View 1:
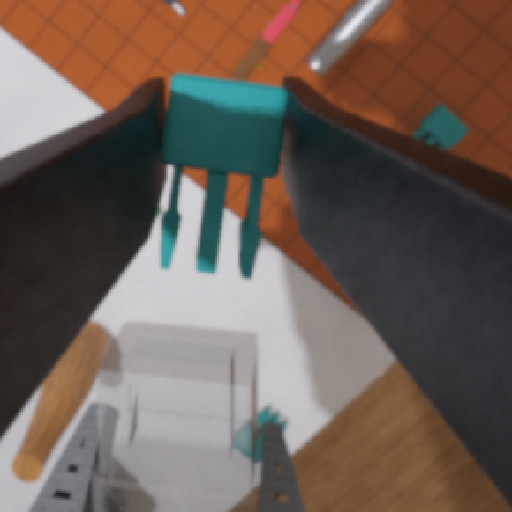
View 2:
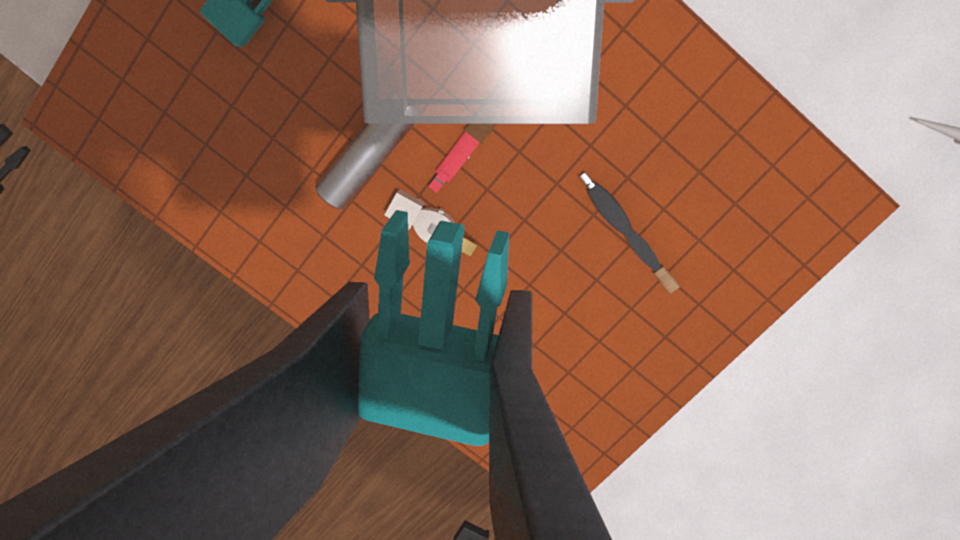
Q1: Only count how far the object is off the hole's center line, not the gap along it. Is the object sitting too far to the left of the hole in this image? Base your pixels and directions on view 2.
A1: Yes
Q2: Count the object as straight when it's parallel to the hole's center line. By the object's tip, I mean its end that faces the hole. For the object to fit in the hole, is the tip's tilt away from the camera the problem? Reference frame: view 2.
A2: No
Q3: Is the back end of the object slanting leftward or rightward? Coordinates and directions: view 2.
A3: It slants leftward.
